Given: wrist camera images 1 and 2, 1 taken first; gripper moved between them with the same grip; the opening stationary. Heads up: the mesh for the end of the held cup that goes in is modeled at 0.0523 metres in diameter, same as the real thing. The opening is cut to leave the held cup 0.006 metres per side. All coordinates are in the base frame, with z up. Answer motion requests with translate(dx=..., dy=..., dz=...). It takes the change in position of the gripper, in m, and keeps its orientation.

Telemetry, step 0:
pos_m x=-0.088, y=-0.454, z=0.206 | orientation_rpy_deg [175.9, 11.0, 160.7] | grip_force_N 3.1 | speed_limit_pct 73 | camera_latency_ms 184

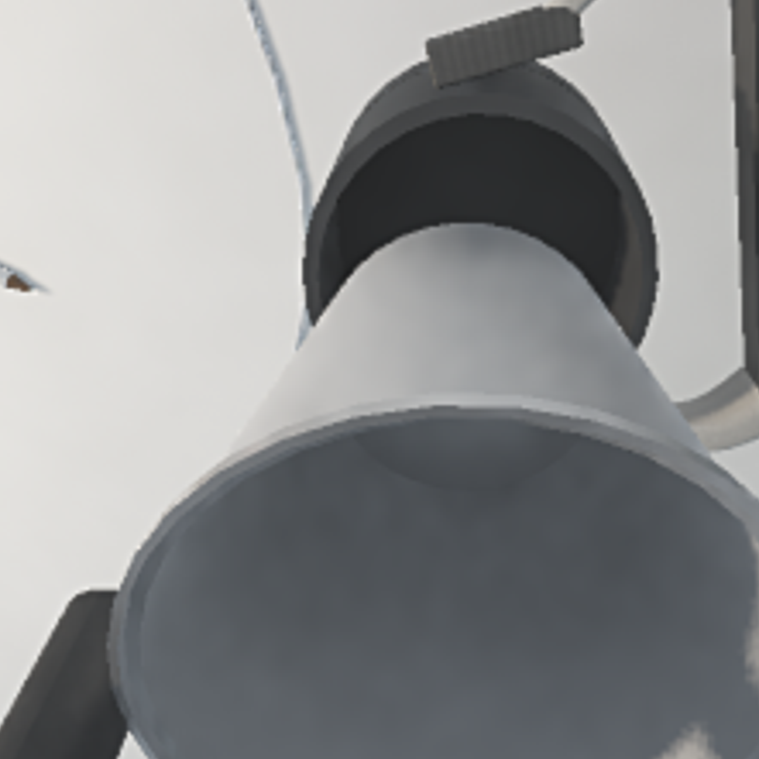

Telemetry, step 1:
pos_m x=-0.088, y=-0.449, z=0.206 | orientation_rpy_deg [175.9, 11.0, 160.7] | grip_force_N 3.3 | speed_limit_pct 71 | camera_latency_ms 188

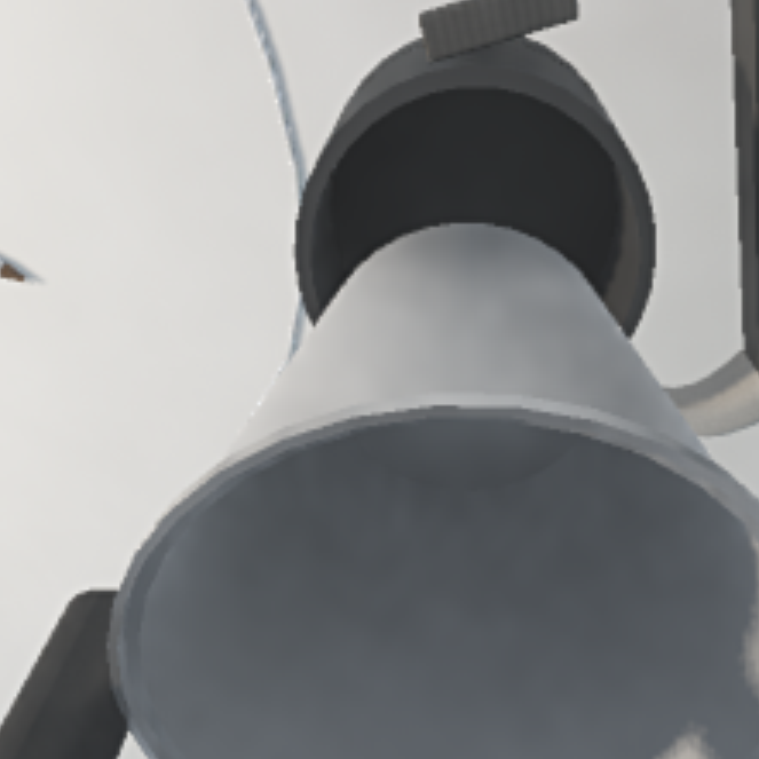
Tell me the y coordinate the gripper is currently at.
-0.449 m
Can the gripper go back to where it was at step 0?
translate(dx=0.000, dy=-0.005, dz=0.000)
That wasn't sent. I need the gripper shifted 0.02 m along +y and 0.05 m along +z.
translate(dx=0.000, dy=0.020, dz=0.050)
